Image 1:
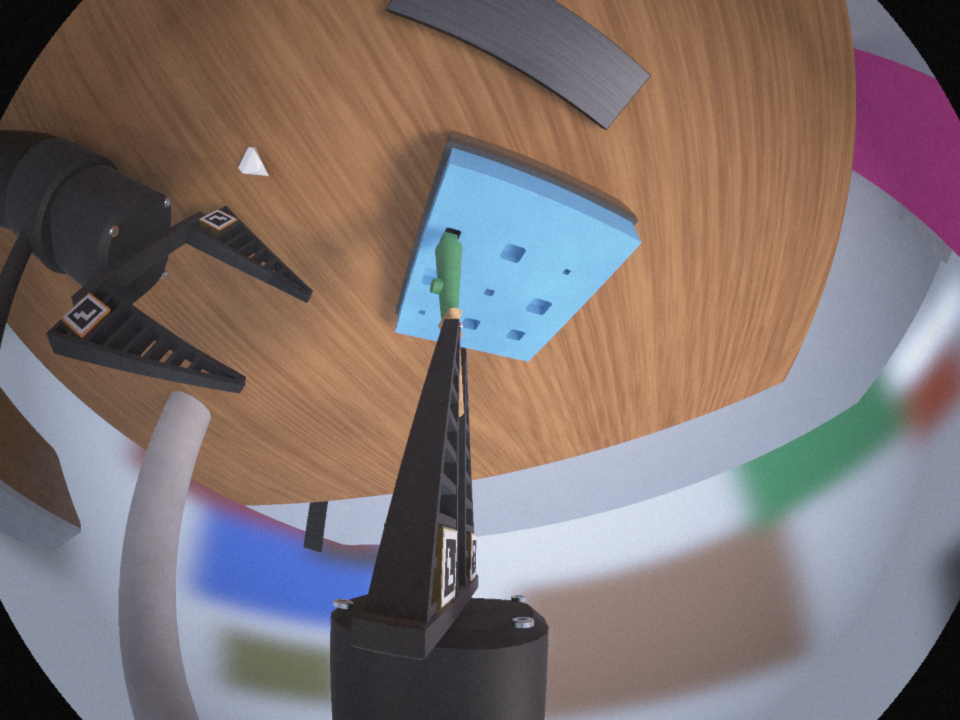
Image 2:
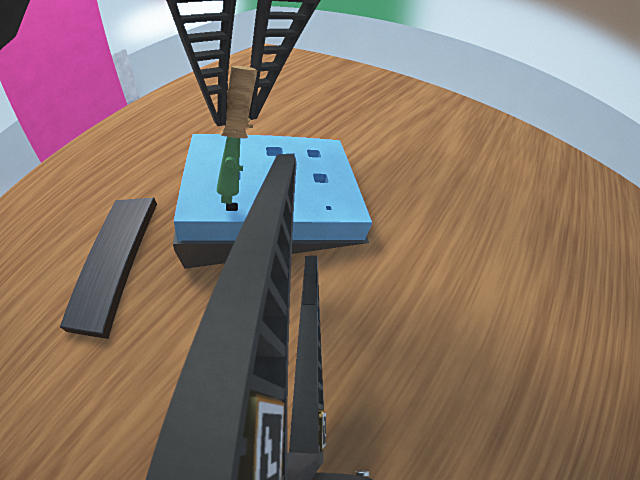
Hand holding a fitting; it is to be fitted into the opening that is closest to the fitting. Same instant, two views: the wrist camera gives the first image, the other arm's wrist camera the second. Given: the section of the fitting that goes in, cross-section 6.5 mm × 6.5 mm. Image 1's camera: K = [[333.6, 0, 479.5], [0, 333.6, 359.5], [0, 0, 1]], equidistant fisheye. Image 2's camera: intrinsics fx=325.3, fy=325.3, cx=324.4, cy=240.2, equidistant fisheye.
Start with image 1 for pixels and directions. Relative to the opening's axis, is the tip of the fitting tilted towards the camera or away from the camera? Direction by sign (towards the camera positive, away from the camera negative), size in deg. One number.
6
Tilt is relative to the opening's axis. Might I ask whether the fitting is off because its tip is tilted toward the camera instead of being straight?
Yes
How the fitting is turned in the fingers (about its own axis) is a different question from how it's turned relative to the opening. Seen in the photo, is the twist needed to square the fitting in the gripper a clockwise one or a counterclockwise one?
It's a counterclockwise twist.
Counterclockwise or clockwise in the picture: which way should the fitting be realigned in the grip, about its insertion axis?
counterclockwise
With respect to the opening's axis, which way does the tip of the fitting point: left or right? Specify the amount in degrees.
6° left
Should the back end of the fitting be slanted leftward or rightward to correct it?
It should be slanted leftward.
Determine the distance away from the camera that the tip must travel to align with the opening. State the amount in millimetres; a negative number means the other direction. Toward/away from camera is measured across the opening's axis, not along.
3.4
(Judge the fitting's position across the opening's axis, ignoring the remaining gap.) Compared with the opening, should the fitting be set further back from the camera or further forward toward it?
Further back
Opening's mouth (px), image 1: (451, 234)
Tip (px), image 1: (448, 238)
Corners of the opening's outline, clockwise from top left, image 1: (446, 226), (462, 231), (457, 242), (441, 238)
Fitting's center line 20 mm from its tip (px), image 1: (448, 273)
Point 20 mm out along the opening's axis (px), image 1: (448, 264)
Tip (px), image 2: (226, 200)
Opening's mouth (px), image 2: (231, 206)
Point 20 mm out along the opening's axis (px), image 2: (232, 180)
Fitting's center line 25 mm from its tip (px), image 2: (230, 162)
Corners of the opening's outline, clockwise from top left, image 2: (226, 202), (237, 202), (237, 211), (225, 211)
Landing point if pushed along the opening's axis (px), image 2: (226, 208)
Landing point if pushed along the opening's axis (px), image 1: (449, 228)
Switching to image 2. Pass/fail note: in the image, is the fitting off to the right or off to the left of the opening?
Off to the left
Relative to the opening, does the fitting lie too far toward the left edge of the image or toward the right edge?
It lies too far toward the left edge.
